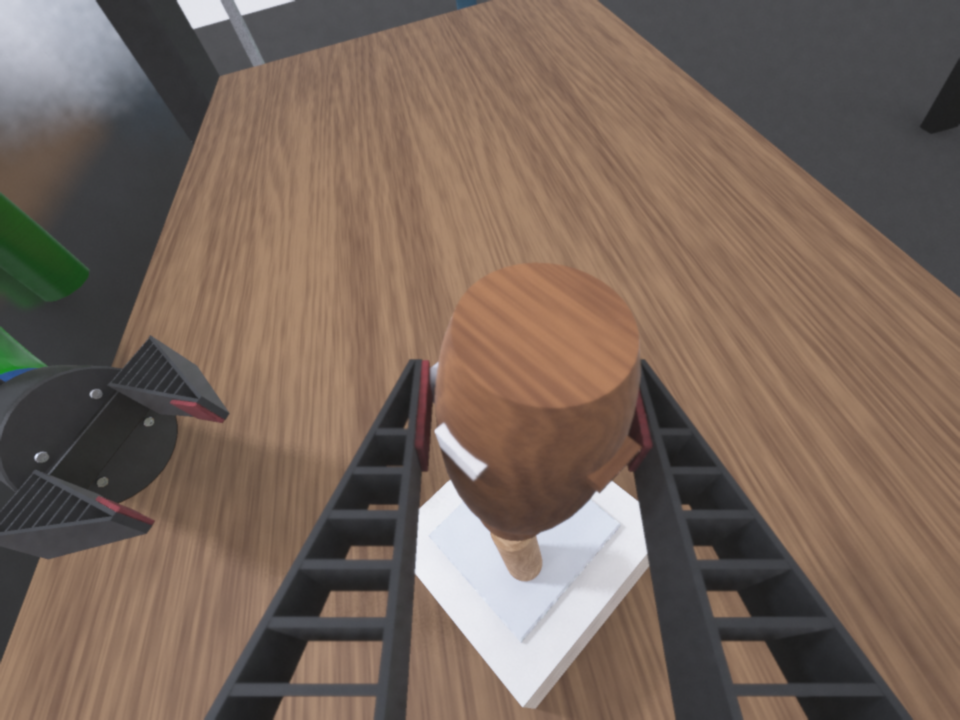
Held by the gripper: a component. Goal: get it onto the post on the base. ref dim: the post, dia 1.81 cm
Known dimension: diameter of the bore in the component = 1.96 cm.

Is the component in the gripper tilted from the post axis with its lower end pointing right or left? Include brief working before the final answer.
Lower end at (514, 500)
50 mm back along its center line: (525, 435)
If it were straight, that would be at (493, 433)
The difference has a component of 29.1 px right
At about 3.73 px/mm, that's 29.1 / 3.73 = 7.8 mm
Its upper end leans asin(7.8 / 50) = 9° that way, so its lower end points left
So: left
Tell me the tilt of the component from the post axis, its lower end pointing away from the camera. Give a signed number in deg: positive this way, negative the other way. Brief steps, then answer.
Lower end at (514, 500)
50 mm back along its center line: (525, 435)
If it were straight, that would be at (493, 433)
The difference has a component of 11.7 px toward the camera
At about 3.33 px/mm, that's 11.7 / 3.33 = 3.5 mm
Its upper end leans asin(3.5 / 50) = 4° that way, so its lower end points away from the camera
So: 4
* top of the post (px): (510, 526)
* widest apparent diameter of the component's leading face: 81 px
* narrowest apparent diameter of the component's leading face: 77 px
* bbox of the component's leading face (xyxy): [474, 462, 554, 541]
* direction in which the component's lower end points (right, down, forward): [0.00, 0.58, 0.81]
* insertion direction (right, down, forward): [0.17, 0.59, 0.79]
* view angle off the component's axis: 20°
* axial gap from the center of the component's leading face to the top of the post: 28.5 mm
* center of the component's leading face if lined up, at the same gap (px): (501, 501)
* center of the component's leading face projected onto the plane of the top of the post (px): (522, 525)
